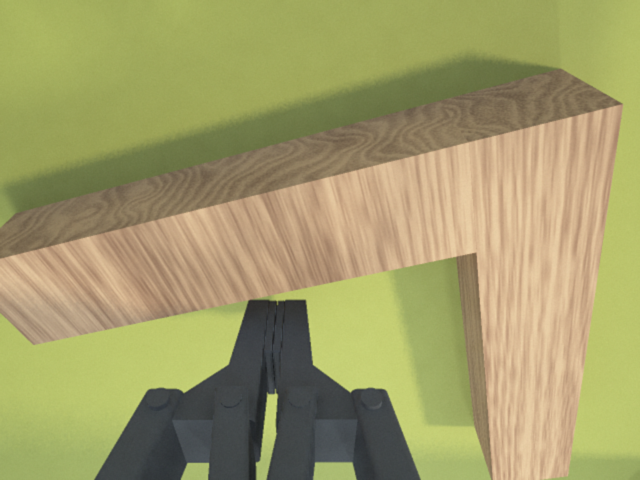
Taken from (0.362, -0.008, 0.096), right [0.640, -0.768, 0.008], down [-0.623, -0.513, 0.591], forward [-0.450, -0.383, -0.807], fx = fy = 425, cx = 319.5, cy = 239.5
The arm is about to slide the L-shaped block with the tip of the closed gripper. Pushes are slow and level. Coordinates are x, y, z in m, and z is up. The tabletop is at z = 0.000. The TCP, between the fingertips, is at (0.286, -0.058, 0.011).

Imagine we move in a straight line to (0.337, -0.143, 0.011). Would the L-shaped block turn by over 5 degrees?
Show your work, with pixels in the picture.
The push goes from (278, 321) to (599, 354).
In the picture, it goes mostly right.
The center of mass is at (401, 291).
The push's line passes below the center of mass.
Pushing right, below the center of mass, turns it counterclockwise.
Answer: Yes

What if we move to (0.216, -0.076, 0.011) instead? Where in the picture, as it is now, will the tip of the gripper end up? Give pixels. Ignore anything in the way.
(205, 442)

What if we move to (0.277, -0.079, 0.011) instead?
(315, 365)

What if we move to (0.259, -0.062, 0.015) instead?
(237, 381)

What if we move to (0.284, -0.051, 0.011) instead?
(253, 314)

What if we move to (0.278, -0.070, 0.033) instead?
(291, 418)
